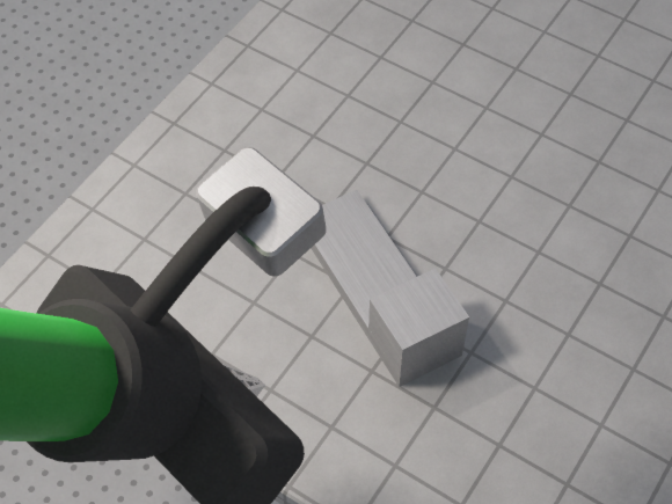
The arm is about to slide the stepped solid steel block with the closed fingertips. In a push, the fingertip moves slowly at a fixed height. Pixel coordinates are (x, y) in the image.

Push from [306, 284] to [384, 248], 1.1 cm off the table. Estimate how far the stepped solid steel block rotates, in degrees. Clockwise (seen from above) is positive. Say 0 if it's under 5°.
32
